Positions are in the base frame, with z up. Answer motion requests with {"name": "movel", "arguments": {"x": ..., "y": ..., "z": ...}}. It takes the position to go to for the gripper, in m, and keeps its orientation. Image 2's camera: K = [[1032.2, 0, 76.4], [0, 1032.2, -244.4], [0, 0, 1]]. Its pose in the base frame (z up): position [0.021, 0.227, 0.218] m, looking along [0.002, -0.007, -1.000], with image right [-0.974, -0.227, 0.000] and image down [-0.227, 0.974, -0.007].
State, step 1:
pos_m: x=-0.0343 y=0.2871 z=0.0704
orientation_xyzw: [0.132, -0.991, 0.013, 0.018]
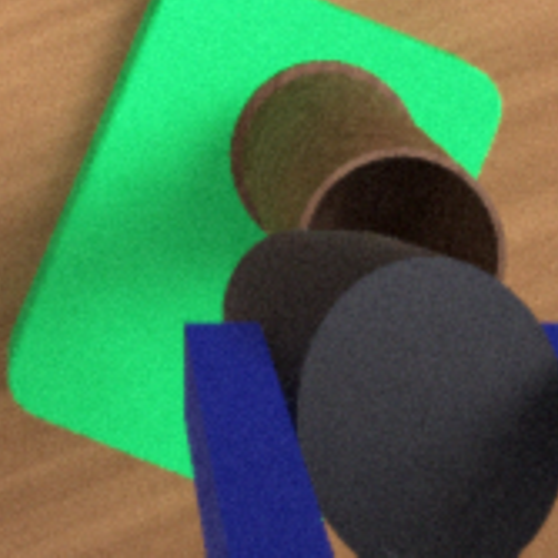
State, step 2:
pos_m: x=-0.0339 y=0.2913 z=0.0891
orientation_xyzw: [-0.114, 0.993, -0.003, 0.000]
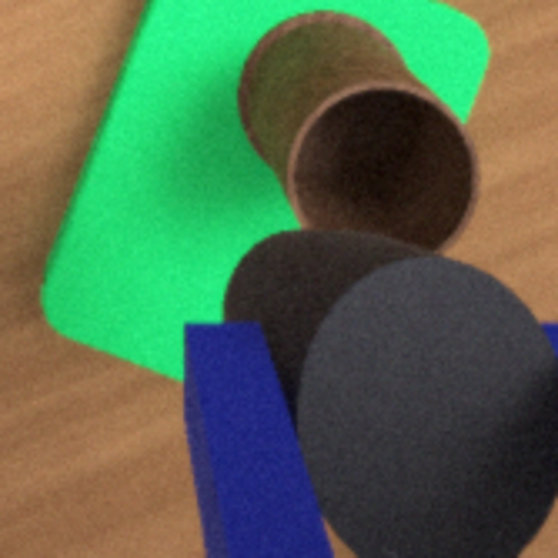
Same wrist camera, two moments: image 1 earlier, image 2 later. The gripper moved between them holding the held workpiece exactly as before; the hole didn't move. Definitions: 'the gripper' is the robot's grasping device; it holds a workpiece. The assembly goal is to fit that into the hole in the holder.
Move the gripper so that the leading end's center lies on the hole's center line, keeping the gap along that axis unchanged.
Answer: {"name": "movel", "arguments": {"x": -0.0514, "y": 0.2766, "z": 0.0891}}
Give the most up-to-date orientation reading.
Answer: [-0.114, 0.993, -0.003, 0.000]
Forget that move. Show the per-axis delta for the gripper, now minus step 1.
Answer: x=0.0004 y=0.0042 z=0.0187
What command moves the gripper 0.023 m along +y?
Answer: {"name": "movel", "arguments": {"x": -0.0339, "y": 0.3143, "z": 0.0891}}
